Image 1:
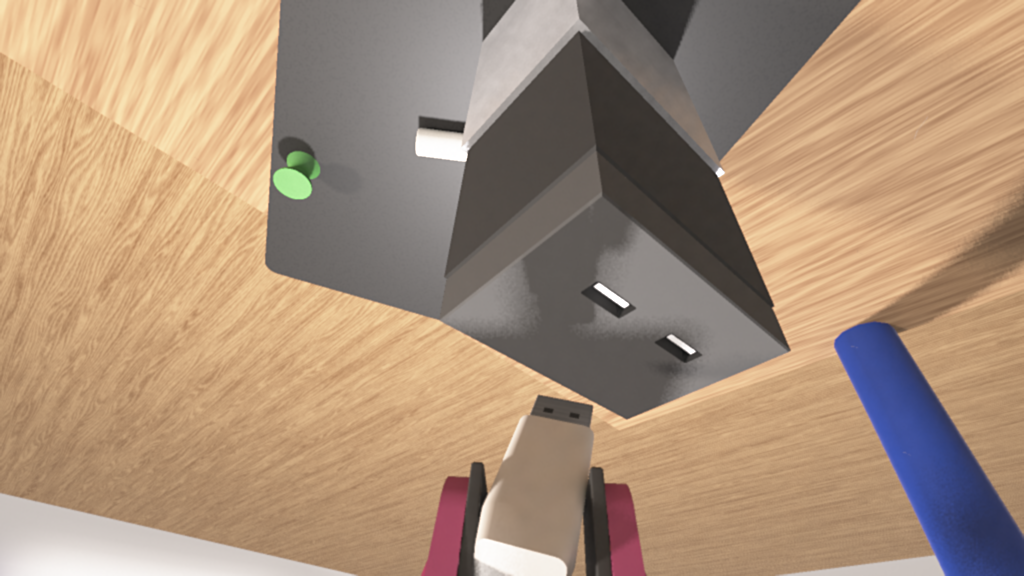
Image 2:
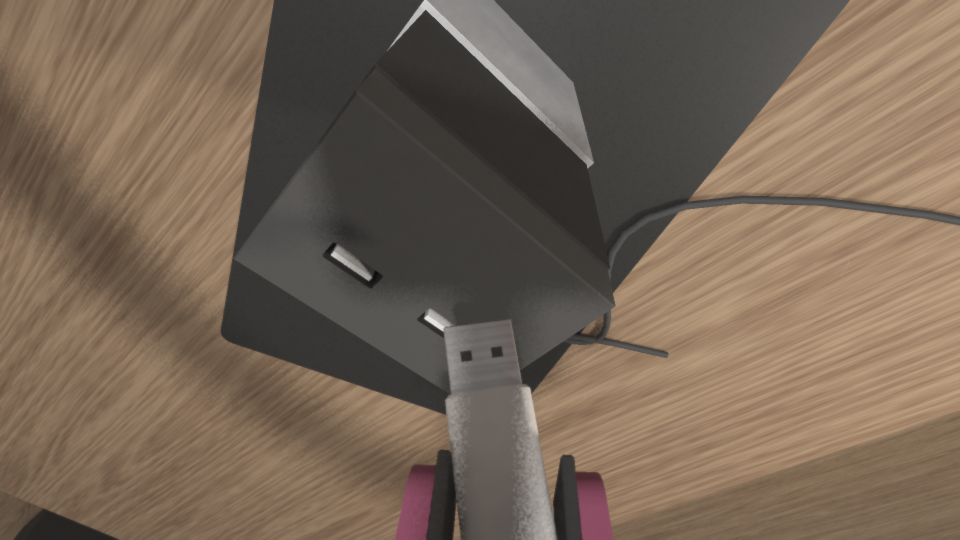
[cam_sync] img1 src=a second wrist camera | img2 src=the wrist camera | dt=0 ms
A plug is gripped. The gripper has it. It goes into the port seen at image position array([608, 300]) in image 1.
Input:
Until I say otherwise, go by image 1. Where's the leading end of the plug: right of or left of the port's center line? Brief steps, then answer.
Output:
Tip at [564, 408], port at [608, 300]
Gap along the axis ≈ 16.2 mm
Pushed straight in, it lands at [561, 345]
Its miss has a component of 50.4 px left
Scale that way ≈ 4.54 px/mm
Offset = 50.4 / 4.54 = 11.1 mm
Answer: Left

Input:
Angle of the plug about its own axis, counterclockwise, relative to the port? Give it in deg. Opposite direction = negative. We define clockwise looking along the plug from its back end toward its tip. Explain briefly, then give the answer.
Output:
Across its tip, its midline runs from [536, 402] to [592, 413]
Matched to the port, that would run from [545, 387] to [583, 428]
So it's rolled about 41° counterclockwise
Answer: 41

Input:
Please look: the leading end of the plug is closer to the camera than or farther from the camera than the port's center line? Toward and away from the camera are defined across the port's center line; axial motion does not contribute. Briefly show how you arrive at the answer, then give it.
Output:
Image 1: tip at [564, 408], port at [608, 300]
Image 2: tip at [476, 326], port at [444, 328]
Let g be the gap along the axis, d the offset away from image 1's camera, and s the offset to the right in image 1
s ≈ -11.1 mm
In image 1 it looks 21.6 mm out along the axis: 0.76 g + 0.65 d + 0.05 s = 21.6
In image 2 it looks -1.5 mm out along the axis: 0.7 g - 0.68 d + 0.23 s = -1.5
Solving: g = 16.2 mm, d = 15.1 mm
Answer: Farther

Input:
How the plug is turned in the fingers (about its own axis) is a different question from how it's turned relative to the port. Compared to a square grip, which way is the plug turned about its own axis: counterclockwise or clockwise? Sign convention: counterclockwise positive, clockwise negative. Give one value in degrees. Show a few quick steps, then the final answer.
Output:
Across its tip, its midline runs from [536, 402] to [592, 413]
Square in the fingers, that would run from [536, 404] to [592, 412]
So it's rolled about 4° clockwise
Answer: -4

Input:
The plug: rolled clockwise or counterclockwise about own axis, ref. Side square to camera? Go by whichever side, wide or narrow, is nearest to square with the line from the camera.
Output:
Counterclockwise

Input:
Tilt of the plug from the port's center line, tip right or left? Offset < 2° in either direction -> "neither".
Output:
Right

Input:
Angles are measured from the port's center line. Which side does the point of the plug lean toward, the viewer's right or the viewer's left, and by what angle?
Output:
The viewer's right, 7°

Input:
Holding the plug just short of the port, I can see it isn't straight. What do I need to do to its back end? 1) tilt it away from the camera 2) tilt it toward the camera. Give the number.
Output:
1
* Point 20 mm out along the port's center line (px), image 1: [619, 383]
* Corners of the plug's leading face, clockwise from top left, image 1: [537, 393], [593, 404], [591, 423], [535, 411]
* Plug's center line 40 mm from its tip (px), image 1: [522, 560]
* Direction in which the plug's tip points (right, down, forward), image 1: [0.24, -0.28, 0.93]
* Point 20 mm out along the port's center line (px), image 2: [430, 399]
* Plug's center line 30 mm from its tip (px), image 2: [503, 510]
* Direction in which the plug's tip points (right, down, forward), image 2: [-0.14, -0.91, 0.39]
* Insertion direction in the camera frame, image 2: [0.07, -0.60, 0.80]
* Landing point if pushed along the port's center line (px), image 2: [483, 271]
